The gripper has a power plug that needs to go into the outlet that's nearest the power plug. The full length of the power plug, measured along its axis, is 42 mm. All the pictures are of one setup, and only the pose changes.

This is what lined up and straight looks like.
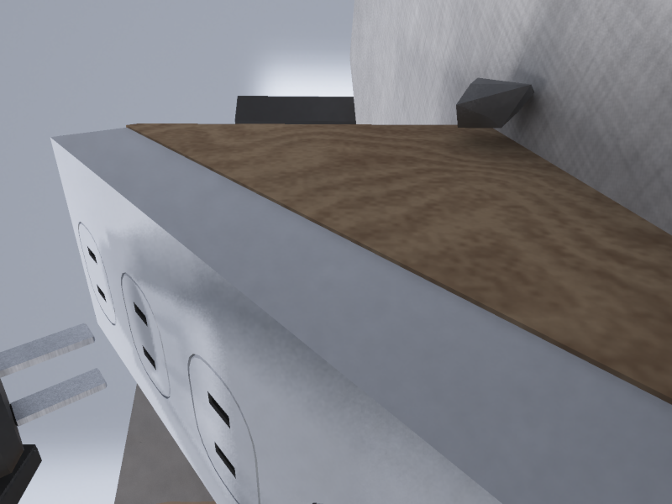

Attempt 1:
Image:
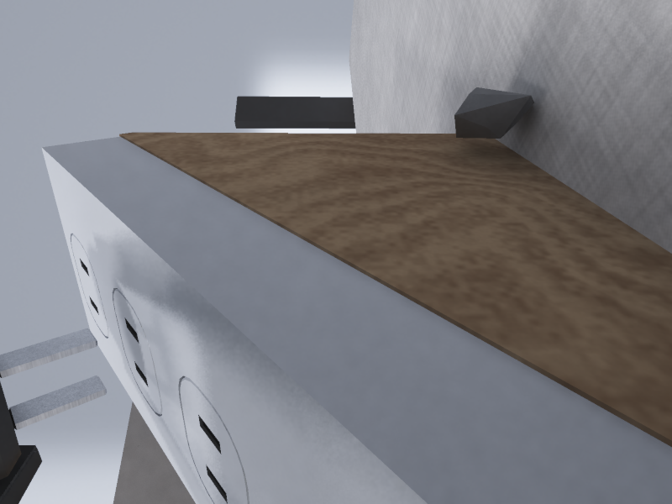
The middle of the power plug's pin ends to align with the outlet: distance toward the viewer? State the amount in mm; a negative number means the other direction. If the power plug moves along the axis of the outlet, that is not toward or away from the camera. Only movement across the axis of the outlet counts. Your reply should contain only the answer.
1.4
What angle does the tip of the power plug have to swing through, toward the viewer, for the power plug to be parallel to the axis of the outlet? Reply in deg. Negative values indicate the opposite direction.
2
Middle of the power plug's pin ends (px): [98, 360]
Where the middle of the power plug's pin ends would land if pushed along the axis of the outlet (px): [133, 346]
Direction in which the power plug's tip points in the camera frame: [0.76, -0.22, 0.61]

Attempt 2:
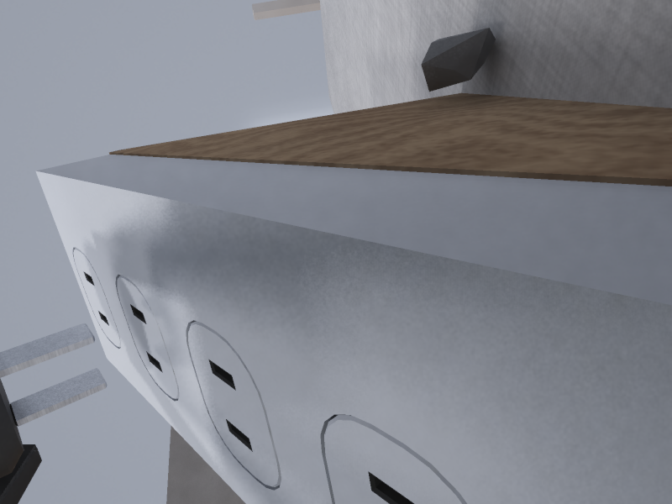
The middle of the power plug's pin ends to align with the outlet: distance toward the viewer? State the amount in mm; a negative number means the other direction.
4.0
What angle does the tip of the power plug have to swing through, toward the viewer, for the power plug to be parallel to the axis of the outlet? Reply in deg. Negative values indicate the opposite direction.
-1
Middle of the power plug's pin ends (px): [97, 355]
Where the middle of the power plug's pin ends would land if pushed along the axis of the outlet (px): [140, 334]
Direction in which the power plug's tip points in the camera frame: [0.76, -0.28, 0.58]

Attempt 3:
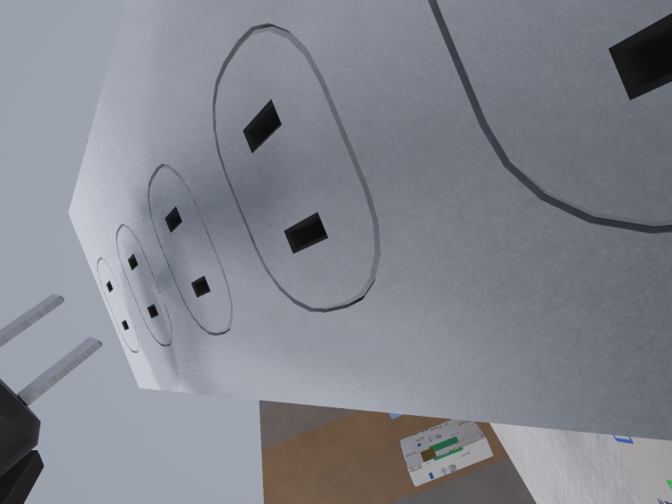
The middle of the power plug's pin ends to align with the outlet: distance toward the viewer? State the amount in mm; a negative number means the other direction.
-1.5
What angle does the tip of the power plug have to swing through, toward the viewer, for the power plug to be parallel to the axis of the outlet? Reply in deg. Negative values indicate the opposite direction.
2
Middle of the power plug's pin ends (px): [78, 318]
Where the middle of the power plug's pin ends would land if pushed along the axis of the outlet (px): [147, 293]
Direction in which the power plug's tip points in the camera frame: [0.59, -0.58, 0.56]

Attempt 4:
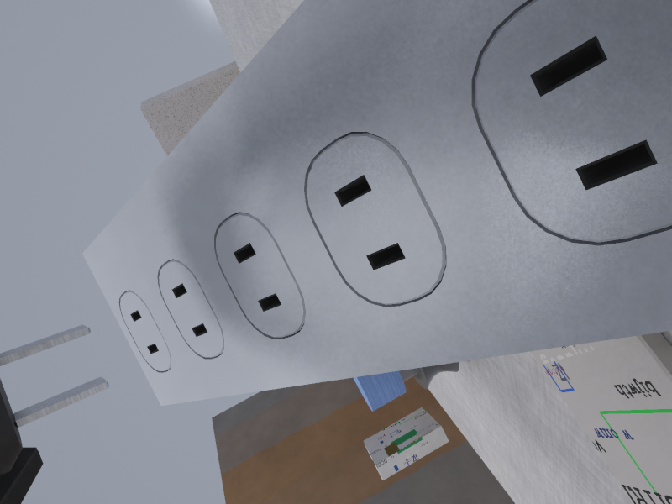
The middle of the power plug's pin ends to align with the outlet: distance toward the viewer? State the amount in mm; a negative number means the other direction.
-12.7
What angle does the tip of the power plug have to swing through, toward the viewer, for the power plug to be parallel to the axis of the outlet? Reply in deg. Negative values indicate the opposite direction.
-9
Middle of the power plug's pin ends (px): [97, 355]
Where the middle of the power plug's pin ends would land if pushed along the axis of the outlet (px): [208, 298]
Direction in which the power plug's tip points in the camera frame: [0.76, -0.28, 0.58]

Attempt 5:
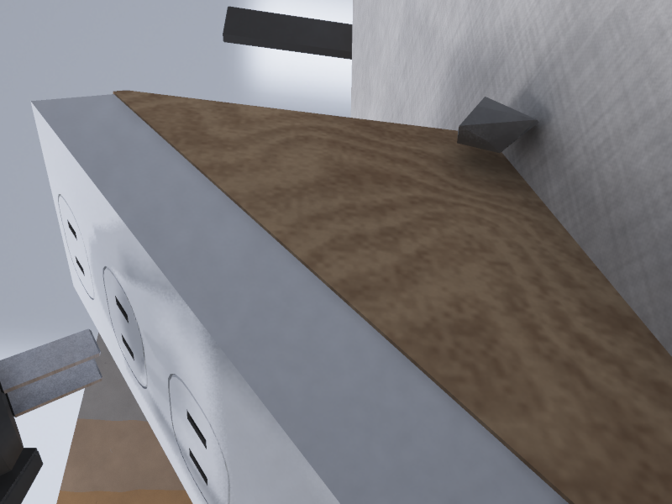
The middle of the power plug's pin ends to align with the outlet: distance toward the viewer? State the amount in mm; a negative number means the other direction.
-3.7
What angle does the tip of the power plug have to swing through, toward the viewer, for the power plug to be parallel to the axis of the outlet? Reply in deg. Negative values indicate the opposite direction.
0
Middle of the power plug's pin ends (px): [97, 355]
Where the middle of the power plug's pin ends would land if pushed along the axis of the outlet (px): [132, 341]
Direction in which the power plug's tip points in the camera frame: [0.76, -0.28, 0.58]

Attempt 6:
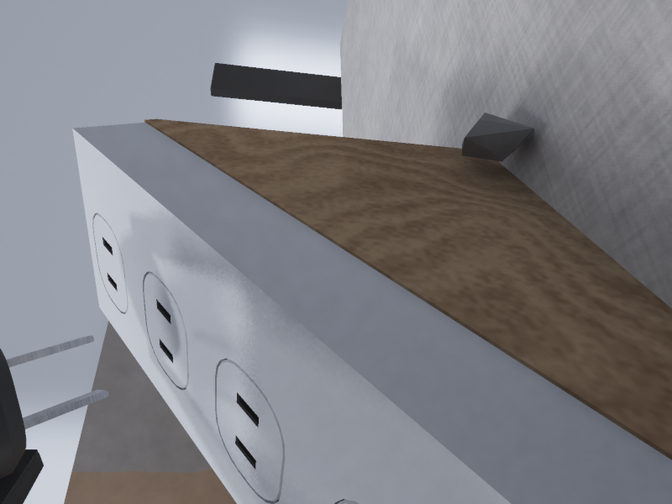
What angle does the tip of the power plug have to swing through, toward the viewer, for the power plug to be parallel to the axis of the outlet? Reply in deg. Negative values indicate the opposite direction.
7
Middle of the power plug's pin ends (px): [96, 365]
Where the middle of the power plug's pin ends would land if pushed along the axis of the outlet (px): [167, 338]
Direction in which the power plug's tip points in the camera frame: [0.67, -0.17, 0.72]

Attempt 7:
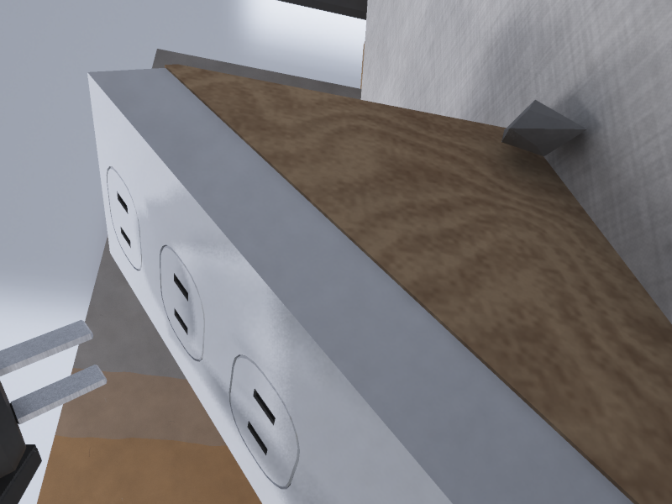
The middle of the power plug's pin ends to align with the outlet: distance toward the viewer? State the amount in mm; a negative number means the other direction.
-0.6
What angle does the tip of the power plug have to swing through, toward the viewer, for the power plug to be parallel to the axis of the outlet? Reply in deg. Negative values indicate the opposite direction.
1
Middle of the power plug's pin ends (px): [95, 351]
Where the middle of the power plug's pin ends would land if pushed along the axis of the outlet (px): [186, 316]
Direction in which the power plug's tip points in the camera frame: [0.74, -0.31, 0.59]
